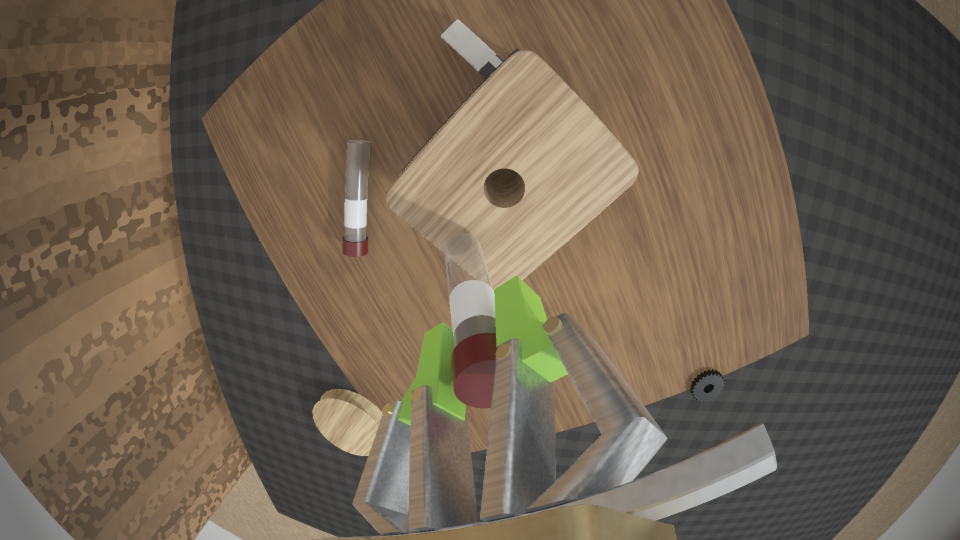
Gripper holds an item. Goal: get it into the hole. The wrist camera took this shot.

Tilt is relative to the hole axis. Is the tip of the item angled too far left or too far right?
Too far left
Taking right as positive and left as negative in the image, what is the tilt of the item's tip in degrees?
-9.0°
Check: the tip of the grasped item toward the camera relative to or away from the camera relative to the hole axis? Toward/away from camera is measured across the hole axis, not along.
away
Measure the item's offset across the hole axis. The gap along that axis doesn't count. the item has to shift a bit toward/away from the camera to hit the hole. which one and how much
toward, 30 mm
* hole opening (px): (504, 188)
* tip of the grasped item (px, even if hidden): (462, 248)
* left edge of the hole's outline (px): (483, 187)
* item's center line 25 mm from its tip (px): (467, 274)
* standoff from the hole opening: 5 mm
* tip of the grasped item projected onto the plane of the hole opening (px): (462, 244)
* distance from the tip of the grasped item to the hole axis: 35 mm
